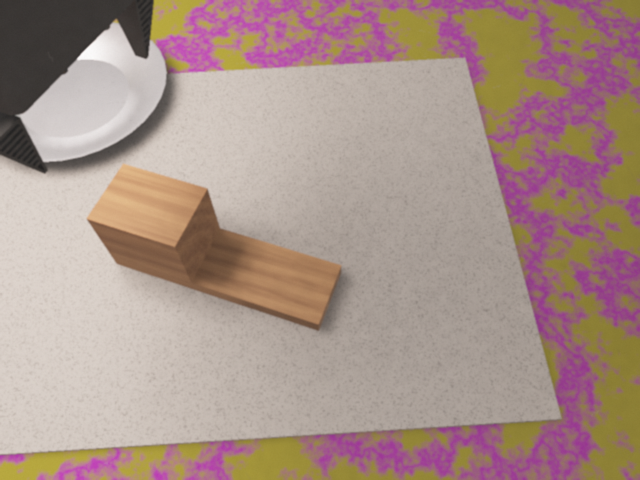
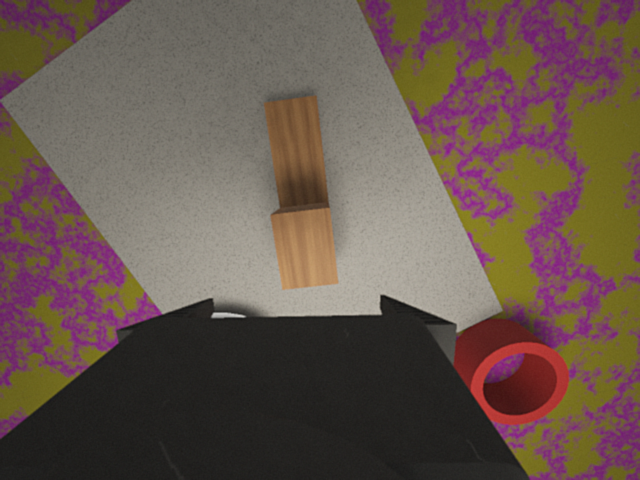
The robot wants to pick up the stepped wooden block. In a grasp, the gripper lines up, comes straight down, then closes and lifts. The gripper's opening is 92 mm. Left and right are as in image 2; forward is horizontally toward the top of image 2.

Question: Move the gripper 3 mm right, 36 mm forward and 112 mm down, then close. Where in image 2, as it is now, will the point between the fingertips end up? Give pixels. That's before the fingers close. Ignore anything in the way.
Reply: (310, 212)

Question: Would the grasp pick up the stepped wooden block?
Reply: Yes.

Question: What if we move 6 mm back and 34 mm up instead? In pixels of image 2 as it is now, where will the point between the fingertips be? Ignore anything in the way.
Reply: (289, 349)

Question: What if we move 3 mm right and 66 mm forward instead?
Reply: (300, 180)

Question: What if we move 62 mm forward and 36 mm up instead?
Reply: (284, 193)

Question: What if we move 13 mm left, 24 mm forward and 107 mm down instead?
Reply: (293, 225)

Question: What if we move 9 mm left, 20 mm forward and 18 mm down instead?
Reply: (283, 258)

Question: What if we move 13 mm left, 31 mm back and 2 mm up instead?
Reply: (274, 355)

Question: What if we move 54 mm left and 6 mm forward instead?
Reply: (199, 293)
